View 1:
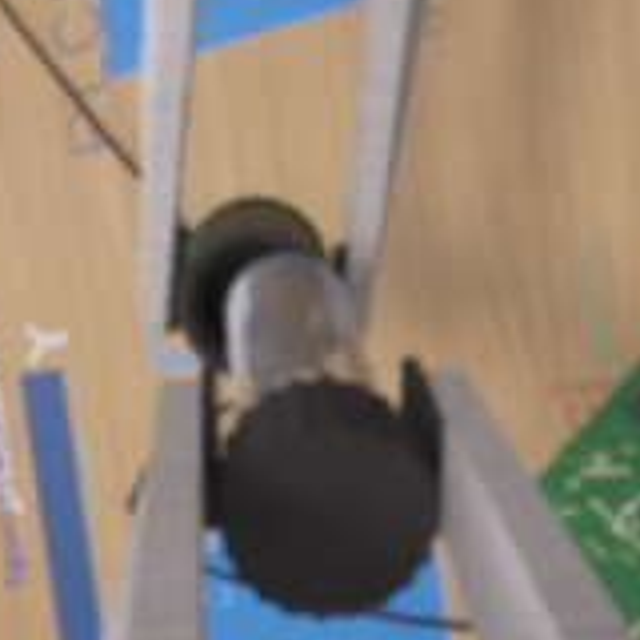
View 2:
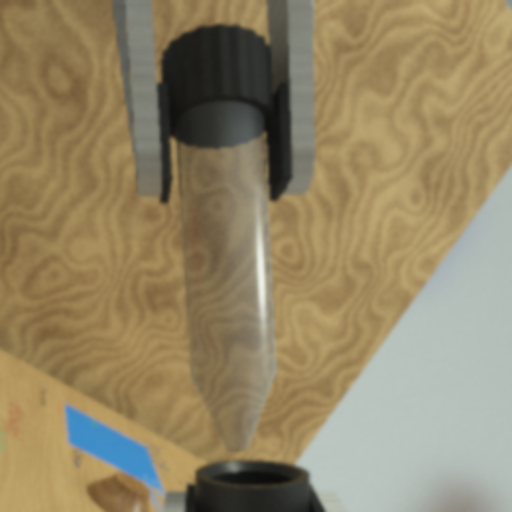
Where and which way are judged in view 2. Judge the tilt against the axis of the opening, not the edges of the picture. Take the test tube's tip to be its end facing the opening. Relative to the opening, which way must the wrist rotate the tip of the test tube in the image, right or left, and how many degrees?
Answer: Left, 4 degrees
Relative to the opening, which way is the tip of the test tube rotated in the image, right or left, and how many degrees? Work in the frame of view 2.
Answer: Right, 4 degrees
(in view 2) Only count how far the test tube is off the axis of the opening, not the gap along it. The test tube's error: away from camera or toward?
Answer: Toward the camera.
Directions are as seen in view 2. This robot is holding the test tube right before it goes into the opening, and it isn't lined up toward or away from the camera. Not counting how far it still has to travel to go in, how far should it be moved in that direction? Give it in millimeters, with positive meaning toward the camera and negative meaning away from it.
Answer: -6.7 mm
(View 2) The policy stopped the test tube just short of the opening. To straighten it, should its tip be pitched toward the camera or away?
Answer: Its tip should be pitched away from the camera.
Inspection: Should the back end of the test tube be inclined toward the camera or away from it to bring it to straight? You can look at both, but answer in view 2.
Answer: The back end should be inclined 9° toward the camera.
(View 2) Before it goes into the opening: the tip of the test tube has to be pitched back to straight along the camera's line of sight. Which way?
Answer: Away from the lens
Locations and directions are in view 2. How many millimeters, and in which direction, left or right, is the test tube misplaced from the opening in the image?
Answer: 3.5 mm, left
